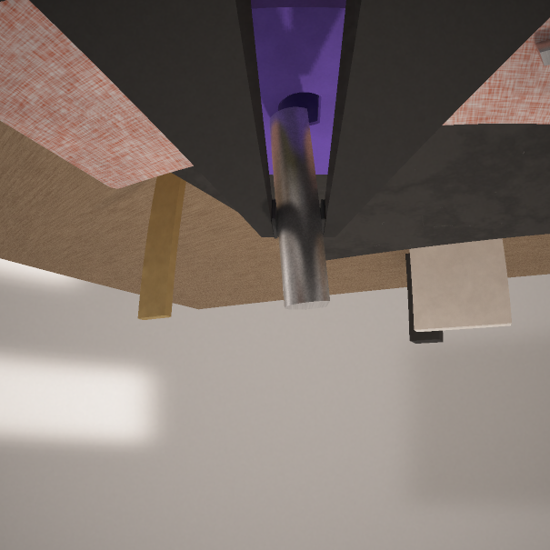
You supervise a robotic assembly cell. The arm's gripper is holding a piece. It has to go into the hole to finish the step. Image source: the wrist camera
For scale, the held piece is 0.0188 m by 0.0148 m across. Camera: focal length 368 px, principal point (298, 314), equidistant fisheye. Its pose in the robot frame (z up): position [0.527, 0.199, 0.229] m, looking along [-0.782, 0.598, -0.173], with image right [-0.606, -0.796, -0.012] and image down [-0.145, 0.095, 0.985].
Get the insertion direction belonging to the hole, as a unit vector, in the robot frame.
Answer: [0.00, 0.00, -1.00]

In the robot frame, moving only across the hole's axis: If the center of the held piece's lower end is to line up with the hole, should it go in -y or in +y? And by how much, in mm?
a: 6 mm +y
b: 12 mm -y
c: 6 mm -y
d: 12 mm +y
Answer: c

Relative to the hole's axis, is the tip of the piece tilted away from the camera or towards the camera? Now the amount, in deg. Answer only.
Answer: Towards, 4°

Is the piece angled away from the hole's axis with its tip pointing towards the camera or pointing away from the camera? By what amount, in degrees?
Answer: Towards, 4°

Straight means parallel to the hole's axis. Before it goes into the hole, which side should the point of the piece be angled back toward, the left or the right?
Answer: It should be angled back toward the right.

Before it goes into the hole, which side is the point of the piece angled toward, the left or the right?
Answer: It's angled toward the left.

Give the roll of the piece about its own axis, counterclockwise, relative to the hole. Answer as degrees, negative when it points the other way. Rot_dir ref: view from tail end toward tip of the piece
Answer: -1

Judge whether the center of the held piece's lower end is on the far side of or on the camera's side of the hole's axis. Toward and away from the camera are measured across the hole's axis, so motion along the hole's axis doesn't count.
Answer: Far side

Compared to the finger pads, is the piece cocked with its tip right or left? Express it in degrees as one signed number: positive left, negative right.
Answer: 5

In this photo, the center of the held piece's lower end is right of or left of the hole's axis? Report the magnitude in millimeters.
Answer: Left, 4 mm

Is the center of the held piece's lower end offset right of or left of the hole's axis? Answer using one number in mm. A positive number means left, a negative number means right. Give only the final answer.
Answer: 4

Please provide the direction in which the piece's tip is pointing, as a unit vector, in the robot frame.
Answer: [0.12, 0.04, -0.99]
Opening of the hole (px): (304, 109)
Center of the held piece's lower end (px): (293, 121)
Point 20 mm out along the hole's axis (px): (304, 149)
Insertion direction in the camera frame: [0.01, -0.98, 0.17]
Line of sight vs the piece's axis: 54°
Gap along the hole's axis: 3 mm
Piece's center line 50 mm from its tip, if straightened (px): (290, 234)
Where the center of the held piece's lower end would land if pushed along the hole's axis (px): (293, 115)
